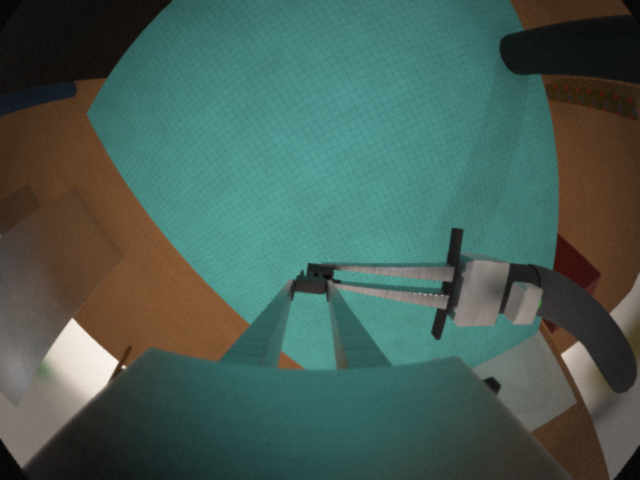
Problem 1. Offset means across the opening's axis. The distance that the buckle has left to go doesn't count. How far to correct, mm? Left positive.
-7.6 mm
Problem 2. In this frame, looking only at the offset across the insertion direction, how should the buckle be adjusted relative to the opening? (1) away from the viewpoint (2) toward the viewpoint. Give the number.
1
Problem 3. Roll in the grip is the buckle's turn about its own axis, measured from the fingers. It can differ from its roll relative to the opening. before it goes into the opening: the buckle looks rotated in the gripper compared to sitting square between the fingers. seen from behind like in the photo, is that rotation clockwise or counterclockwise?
clockwise
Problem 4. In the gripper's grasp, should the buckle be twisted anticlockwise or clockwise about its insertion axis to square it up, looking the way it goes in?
Anticlockwise
